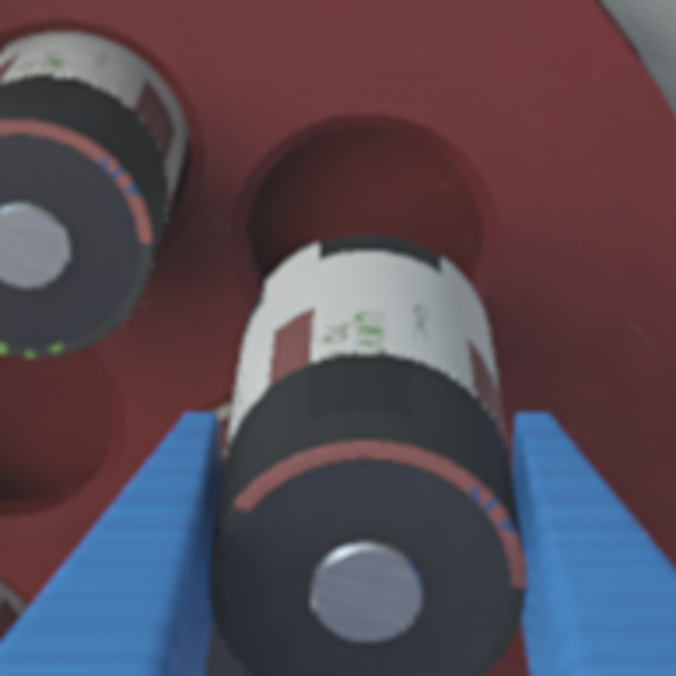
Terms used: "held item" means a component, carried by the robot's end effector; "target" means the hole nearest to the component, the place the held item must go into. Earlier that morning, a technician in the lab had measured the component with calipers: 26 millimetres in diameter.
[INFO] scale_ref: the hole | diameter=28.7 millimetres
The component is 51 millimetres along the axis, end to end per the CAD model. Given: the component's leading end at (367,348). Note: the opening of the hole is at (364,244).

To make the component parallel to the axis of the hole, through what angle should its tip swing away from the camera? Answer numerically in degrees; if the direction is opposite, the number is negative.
-0.4

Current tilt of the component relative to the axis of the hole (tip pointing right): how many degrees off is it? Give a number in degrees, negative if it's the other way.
0.4

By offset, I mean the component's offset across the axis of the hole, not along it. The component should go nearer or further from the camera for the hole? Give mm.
Nearer, 1.3 mm.

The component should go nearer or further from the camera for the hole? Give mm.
Nearer, 1.3 mm.

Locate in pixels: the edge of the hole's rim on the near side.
(362,129)

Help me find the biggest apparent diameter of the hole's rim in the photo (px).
238

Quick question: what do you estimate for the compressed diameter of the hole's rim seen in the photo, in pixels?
222

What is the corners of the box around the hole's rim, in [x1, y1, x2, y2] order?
[246, 130, 483, 353]

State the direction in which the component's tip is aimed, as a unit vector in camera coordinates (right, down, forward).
[0.02, -0.40, 0.92]

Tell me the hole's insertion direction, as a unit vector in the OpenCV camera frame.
[0.01, -0.40, 0.91]

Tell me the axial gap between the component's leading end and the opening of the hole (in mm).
28.6

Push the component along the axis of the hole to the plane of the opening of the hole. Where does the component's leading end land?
(365,255)

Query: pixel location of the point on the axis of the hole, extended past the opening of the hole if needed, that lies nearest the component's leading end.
(366,337)

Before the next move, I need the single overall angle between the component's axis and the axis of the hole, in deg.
0.6
